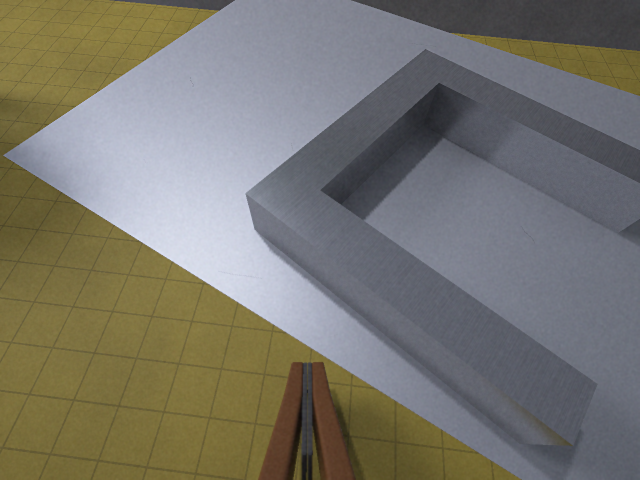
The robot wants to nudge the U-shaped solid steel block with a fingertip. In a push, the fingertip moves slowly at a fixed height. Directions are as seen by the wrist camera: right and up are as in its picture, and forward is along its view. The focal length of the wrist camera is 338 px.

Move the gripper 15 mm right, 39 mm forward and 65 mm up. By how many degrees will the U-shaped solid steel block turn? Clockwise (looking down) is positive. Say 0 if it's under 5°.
10

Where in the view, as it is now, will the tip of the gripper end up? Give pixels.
(338, 222)

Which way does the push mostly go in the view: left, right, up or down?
up

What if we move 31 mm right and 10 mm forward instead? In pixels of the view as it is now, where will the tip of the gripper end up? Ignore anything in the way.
(378, 367)

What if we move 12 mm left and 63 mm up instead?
(277, 224)
